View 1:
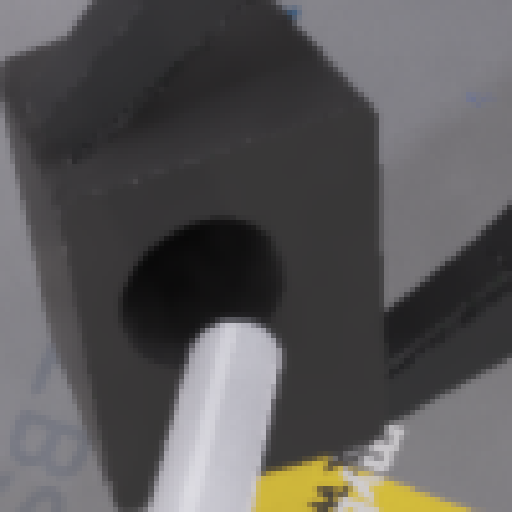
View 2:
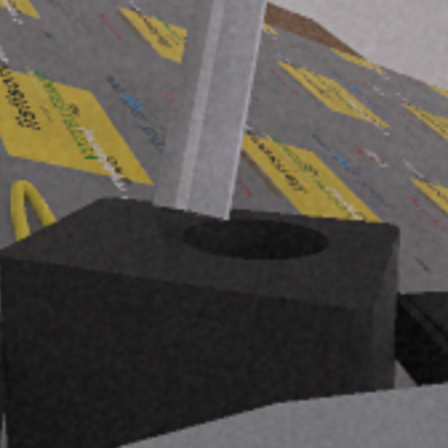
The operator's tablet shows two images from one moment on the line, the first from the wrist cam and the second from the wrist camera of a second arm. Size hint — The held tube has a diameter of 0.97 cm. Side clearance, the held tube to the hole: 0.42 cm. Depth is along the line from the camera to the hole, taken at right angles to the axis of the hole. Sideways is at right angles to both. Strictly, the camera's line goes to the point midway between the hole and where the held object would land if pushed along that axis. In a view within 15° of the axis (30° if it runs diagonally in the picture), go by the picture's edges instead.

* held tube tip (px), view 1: (234, 360)
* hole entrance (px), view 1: (201, 295)
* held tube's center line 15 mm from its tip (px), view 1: (217, 432)
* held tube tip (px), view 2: (190, 213)
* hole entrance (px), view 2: (253, 237)
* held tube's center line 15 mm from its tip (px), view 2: (210, 103)
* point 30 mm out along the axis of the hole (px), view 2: (254, 1)
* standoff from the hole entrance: 2.9 mm
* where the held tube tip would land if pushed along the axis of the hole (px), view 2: (190, 235)
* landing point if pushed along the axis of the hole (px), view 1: (227, 347)
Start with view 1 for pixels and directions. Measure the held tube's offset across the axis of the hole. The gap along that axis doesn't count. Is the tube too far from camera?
Yes
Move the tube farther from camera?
No
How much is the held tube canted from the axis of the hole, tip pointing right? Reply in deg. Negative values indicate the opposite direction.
+19
